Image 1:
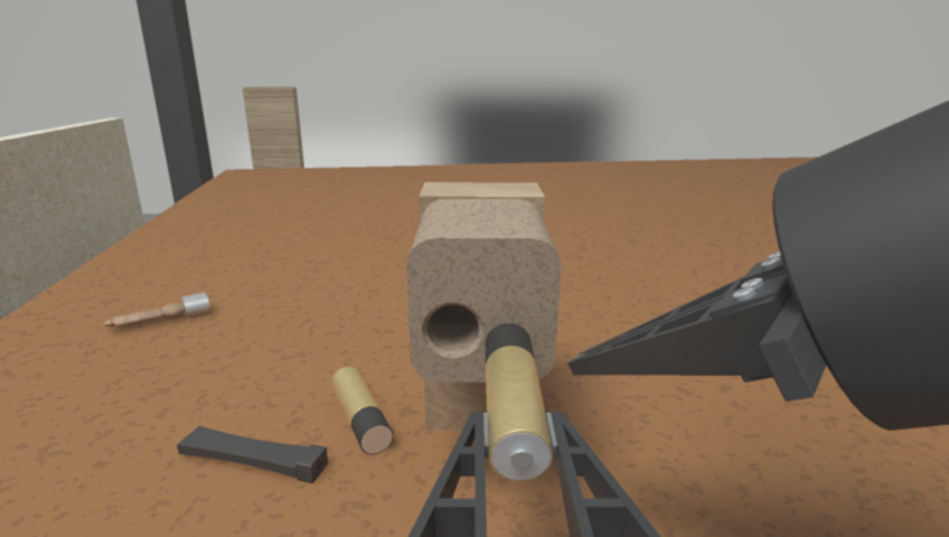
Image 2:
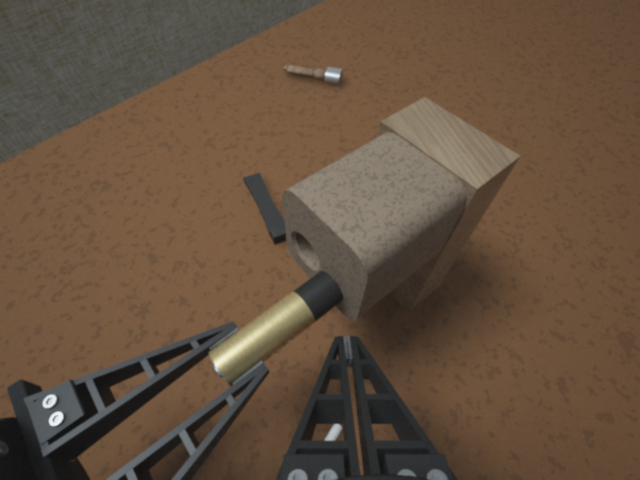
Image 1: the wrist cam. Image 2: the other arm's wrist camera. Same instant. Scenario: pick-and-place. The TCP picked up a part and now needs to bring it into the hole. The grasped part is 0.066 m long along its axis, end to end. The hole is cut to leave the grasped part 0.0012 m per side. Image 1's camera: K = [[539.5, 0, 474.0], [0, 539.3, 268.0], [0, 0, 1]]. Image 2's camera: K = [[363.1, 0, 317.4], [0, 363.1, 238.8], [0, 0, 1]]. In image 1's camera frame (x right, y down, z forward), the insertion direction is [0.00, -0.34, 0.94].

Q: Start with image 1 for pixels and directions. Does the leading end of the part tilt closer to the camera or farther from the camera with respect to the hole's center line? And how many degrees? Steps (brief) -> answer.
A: If it were straight, the part would be seen about 28° from end-on
It's seen about 30° from end-on
Its tail end leans 30 - 28 = 2° farther from the camera, so its leading end points closer to the camera
Answer: closer, 2°
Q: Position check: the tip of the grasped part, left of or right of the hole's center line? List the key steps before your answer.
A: Leading end at (507, 343), hole at (452, 330)
Gap along the axis ≈ 0.4 mm
Pushed straight in, it lands at (507, 342)
Its miss has a component of 54.7 px right
Scale that way ≈ 2.54 px/mm
Offset = 54.7 / 2.54 = 21.5 mm
Answer: right
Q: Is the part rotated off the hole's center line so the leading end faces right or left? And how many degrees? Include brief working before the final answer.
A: Leading end at (507, 343)
50 mm back along its center line: (517, 423)
If it were straight, that would be at (517, 420)
The difference has a component of 0.4 px left
At about 3.24 px/mm, that's 0.4 / 3.24 = 0.1 mm
Its tail end leans asin(0.1 / 50) = 0° that way
Answer: 0°
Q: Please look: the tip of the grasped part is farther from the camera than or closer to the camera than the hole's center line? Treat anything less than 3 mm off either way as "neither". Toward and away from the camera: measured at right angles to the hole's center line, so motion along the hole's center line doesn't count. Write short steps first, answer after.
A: Image 1: leading end at (507, 343), hole at (452, 330)
Image 2: leading end at (331, 285), hole at (305, 251)
Let g be the gap along the axis, d the offset away from image 1's camera, and s the offset to the right in image 1
s ≈ 21.6 mm
In image 1 it looks 3.2 mm out along the axis: 0.45 g + 0.89 d - 0.1 s = 3.2
In image 2 it looks -1.5 mm out along the axis: 0.94 g + 0.29 d - 0.16 s = -1.5
Solving: g = 0.3 mm, d = 5.9 mm
Answer: farther
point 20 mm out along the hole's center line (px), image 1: (450, 356)
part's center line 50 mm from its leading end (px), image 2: (248, 348)
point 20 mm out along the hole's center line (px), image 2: (273, 272)
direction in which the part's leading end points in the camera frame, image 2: [0.77, -0.53, 0.36]
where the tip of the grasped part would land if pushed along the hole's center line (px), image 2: (332, 285)
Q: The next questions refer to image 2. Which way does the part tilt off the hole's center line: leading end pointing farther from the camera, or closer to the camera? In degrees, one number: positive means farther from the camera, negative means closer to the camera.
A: -1
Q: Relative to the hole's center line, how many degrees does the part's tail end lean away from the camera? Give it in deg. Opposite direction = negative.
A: 1
